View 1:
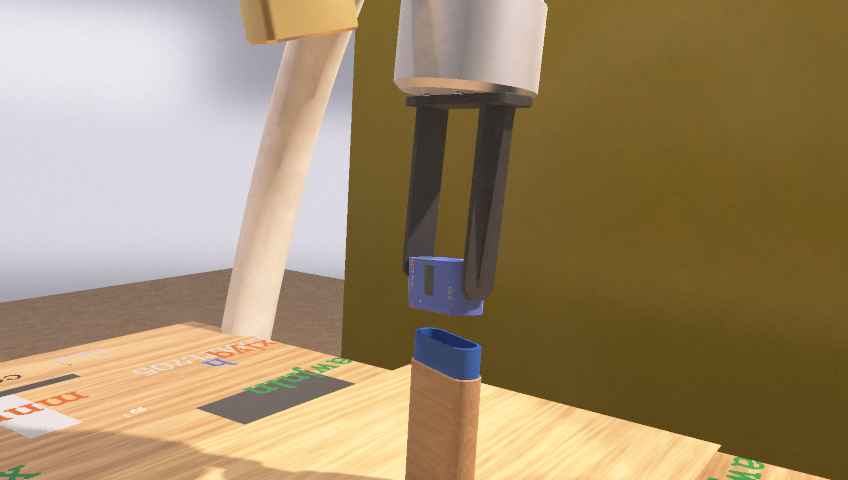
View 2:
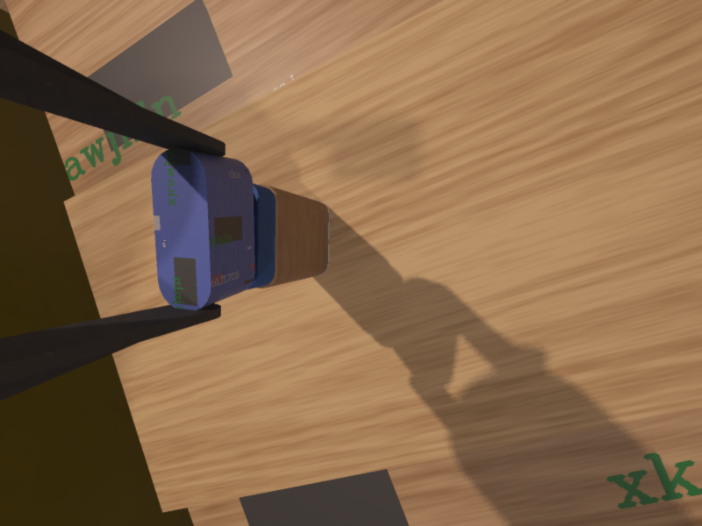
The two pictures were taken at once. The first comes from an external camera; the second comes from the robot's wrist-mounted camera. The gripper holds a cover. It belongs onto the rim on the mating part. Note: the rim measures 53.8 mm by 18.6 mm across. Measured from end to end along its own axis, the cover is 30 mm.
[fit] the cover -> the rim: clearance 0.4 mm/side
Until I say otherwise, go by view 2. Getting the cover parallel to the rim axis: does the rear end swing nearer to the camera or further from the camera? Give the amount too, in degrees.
1.2 degrees nearer
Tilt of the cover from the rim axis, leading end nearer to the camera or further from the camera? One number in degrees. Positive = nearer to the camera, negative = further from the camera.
1.2
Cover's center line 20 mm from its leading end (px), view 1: (444, 276)
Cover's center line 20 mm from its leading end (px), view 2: (199, 230)
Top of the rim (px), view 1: (447, 338)
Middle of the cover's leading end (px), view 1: (444, 309)
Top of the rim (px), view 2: (241, 236)
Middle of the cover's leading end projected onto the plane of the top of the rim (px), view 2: (252, 229)
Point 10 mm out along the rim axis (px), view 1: (448, 322)
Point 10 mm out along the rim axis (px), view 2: (229, 235)
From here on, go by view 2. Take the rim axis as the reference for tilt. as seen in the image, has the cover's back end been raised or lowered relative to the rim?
it's been lowered.
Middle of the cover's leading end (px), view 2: (230, 227)
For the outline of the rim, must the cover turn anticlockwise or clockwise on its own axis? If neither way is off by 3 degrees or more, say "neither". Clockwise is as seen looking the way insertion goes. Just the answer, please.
neither
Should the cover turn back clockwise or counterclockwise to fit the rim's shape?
counterclockwise
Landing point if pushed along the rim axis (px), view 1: (442, 340)
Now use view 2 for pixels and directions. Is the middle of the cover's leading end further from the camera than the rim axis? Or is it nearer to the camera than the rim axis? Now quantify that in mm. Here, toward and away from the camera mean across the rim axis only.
6 mm nearer
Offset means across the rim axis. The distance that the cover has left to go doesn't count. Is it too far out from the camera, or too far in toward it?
Too far in toward the camera, 6 mm.
